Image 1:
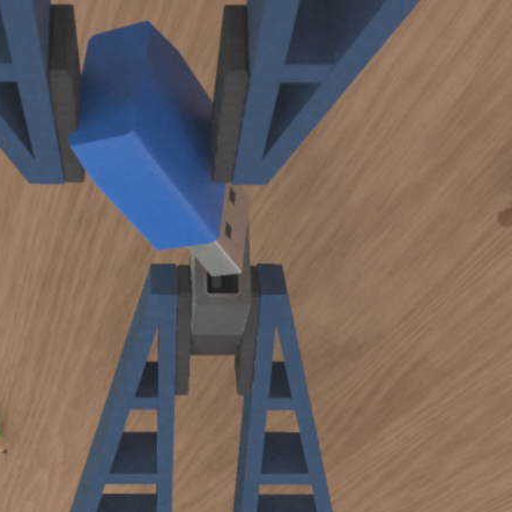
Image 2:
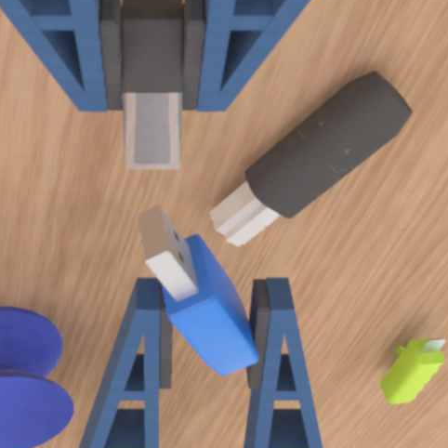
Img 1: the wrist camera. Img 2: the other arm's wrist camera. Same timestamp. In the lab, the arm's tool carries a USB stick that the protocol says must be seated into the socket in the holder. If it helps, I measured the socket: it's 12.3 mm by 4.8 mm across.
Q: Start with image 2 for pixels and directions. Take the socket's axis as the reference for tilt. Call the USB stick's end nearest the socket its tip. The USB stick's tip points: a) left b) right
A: a

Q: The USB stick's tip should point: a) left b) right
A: b

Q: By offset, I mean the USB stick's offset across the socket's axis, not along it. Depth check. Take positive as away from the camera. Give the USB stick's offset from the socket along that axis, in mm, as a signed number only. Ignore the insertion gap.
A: -4

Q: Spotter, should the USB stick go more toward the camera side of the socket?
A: No

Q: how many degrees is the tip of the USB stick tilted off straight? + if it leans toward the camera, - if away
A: +8.0°

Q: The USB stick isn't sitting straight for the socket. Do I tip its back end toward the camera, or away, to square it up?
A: Toward

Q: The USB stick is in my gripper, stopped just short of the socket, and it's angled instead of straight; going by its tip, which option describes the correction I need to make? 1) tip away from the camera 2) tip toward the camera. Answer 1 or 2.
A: 1
